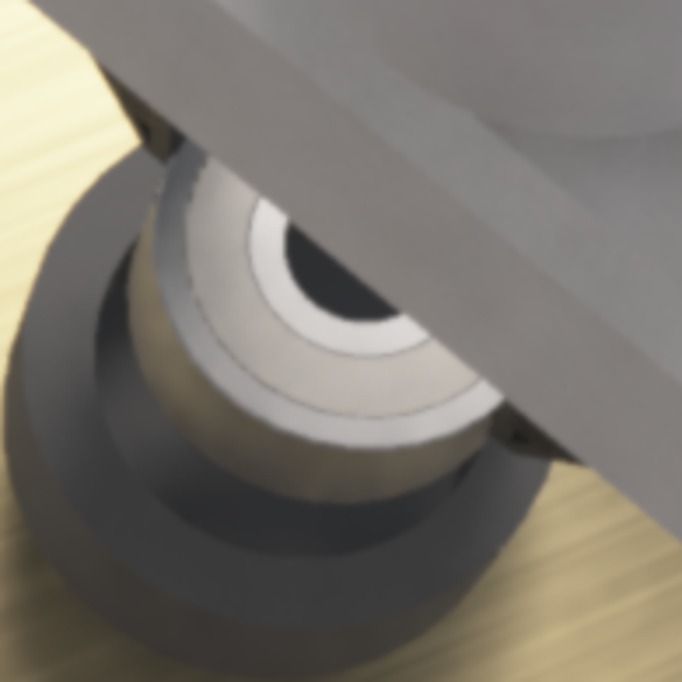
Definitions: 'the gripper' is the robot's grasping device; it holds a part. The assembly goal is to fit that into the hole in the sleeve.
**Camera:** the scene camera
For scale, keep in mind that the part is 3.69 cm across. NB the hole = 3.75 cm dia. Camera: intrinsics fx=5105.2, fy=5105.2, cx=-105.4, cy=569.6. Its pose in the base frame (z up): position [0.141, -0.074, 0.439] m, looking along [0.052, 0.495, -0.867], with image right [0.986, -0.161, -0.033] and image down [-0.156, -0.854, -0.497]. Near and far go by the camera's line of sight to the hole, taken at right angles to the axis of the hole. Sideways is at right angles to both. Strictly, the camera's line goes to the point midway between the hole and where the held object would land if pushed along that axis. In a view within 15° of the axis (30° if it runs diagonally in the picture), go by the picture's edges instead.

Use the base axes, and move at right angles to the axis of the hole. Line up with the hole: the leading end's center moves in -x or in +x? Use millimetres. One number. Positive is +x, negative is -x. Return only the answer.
-2
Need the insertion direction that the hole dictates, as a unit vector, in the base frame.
[-0.08, 0.26, -0.96]
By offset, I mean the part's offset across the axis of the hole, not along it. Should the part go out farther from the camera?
No
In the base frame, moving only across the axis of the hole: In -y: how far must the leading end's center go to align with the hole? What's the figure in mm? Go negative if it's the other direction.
2
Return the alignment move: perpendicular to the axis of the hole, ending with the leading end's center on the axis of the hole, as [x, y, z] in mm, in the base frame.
[-2.0, -1.8, -0.3]
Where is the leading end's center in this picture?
[330, 307]
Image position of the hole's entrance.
[296, 362]
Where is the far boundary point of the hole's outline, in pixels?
[384, 194]
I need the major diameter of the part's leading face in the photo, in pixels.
409
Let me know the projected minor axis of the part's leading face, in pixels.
379
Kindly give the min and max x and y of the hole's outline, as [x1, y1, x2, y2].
[94, 170, 496, 558]
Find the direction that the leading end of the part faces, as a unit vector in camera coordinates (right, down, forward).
[-0.09, 0.27, 0.96]
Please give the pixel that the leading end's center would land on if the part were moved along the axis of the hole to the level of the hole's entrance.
[313, 340]
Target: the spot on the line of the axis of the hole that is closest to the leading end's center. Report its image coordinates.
[313, 329]
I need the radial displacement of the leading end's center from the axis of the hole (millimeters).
3
